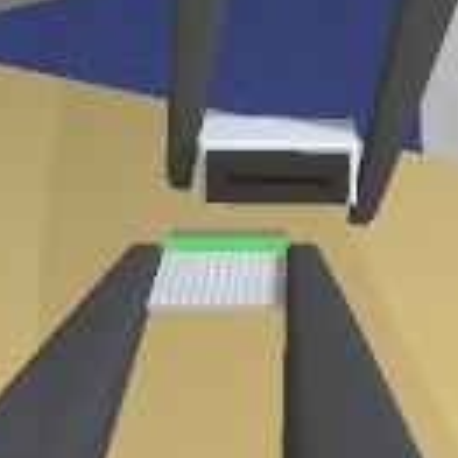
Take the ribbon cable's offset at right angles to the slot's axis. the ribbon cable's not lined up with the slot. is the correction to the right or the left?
to the right
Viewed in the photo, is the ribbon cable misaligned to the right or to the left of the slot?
Left
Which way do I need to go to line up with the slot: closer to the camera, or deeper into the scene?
Closer to the camera.
